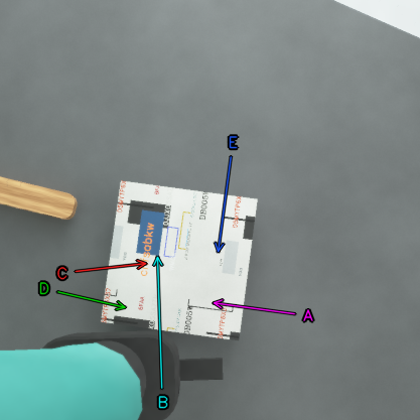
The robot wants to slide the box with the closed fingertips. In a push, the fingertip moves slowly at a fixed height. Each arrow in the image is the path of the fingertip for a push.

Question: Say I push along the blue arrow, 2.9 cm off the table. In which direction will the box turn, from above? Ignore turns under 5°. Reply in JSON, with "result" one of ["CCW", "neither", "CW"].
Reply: {"result": "CW"}

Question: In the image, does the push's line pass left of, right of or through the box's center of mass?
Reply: Right of it

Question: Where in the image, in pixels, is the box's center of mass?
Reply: [180, 261]

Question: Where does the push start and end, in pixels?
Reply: From [230, 156] to [218, 251]
